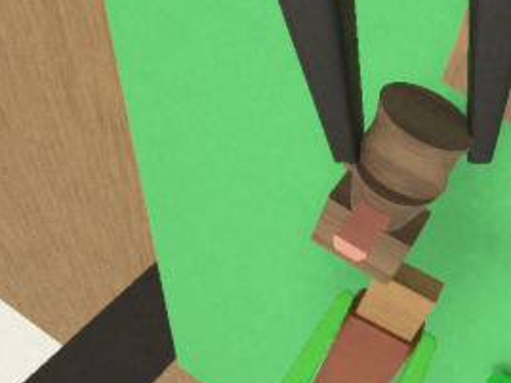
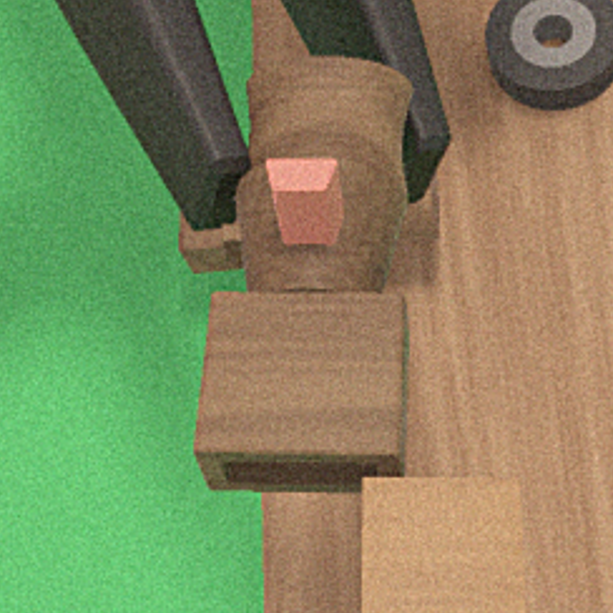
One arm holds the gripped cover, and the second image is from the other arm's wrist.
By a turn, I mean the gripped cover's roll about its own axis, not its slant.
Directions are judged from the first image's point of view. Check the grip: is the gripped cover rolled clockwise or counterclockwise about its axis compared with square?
Clockwise
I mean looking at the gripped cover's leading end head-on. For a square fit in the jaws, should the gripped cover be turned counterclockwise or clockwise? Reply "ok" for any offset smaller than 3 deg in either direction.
Clockwise
